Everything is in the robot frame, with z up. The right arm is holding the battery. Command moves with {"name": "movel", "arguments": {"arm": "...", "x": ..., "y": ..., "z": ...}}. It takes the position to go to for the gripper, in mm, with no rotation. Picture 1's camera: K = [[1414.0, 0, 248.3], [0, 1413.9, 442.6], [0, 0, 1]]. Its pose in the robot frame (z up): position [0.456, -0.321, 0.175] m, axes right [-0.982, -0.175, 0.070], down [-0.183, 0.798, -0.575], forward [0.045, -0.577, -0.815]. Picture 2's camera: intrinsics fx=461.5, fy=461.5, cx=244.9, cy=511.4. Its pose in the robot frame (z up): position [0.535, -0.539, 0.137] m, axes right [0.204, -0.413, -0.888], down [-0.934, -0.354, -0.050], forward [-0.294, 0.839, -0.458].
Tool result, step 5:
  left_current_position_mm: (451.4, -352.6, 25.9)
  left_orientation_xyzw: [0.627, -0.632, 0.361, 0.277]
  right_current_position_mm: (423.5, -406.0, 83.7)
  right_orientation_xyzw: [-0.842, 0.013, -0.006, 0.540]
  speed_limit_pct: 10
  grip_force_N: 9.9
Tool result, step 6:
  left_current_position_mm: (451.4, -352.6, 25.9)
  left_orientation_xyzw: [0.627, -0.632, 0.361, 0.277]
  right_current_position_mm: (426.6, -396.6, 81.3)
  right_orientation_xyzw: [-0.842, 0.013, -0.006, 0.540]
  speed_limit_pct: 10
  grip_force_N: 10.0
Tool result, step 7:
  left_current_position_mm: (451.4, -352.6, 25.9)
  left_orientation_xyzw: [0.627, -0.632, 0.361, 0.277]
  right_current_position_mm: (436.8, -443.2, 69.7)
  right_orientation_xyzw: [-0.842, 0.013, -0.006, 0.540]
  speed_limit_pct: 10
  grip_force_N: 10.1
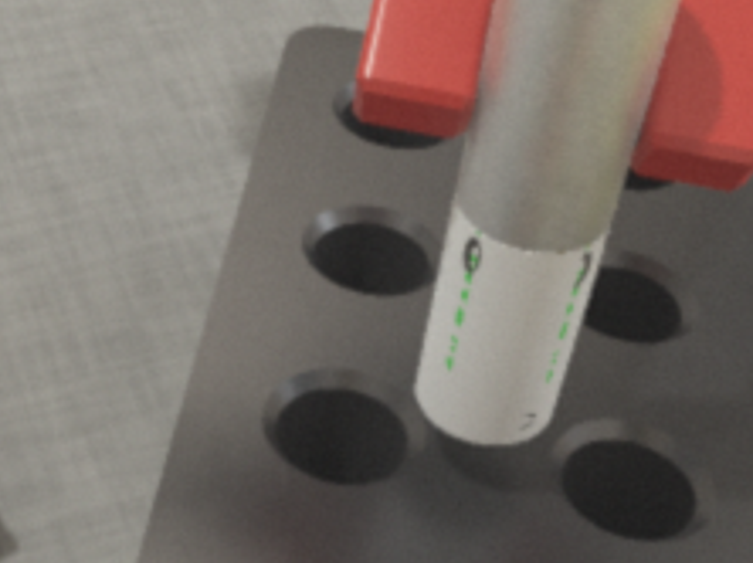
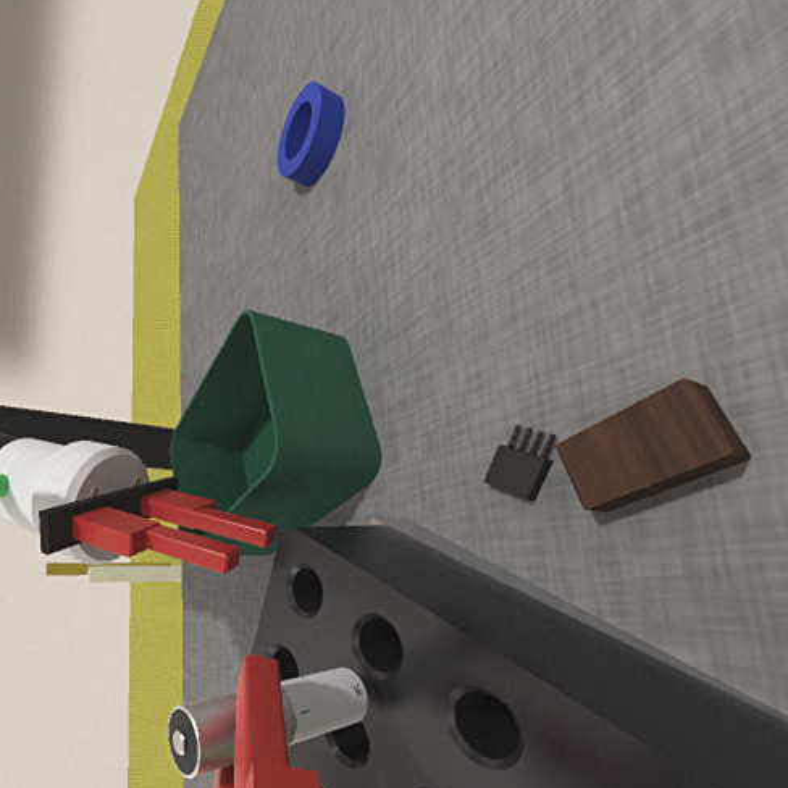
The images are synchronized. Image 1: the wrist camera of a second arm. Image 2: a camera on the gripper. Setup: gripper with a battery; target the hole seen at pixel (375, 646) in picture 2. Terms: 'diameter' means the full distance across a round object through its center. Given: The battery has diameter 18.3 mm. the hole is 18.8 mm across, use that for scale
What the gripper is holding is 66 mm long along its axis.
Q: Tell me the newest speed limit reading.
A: 10%
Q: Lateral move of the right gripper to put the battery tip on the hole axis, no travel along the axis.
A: {"name": "movel", "arguments": {"arm": "right", "x": 454.2, "y": -442.1, "z": 69.9}}
